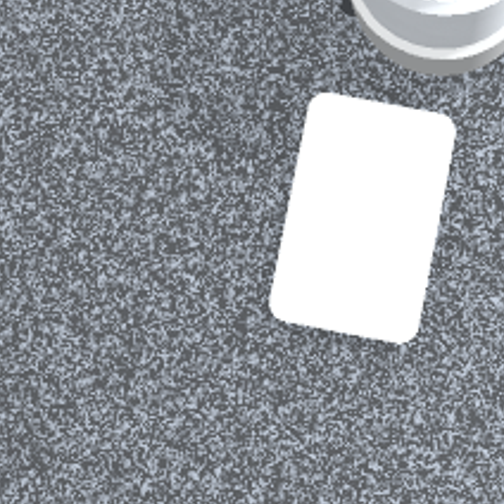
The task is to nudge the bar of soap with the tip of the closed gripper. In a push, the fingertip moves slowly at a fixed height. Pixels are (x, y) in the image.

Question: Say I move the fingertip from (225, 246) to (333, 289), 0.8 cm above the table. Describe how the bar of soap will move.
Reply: It slides, and turns counterclockwise by about 35° (seen from above).
